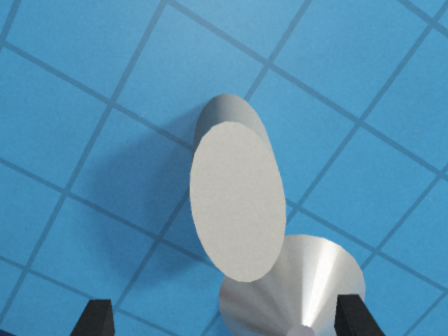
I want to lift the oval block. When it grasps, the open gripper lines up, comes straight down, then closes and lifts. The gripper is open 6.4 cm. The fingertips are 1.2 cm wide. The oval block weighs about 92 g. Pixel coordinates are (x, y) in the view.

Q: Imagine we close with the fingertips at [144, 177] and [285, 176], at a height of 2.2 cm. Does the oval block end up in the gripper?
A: Yes.
